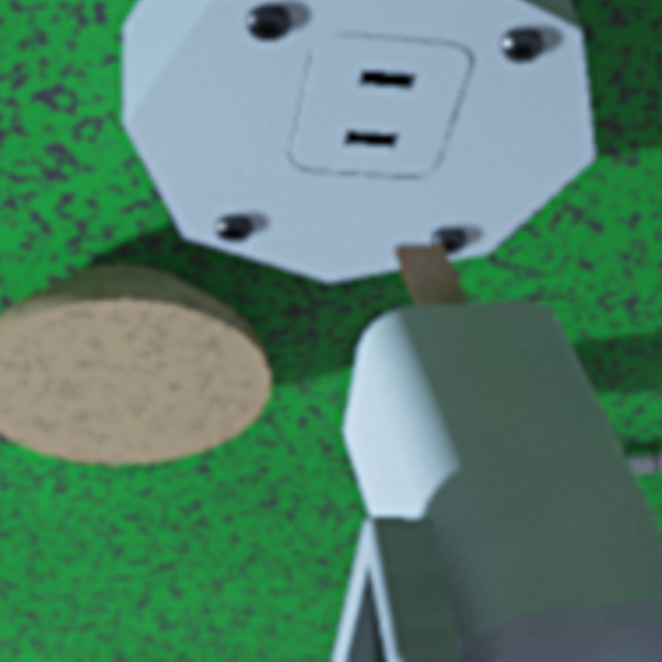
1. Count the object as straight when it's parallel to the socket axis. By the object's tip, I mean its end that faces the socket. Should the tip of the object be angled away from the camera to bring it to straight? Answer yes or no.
no
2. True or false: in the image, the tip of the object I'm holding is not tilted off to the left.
False
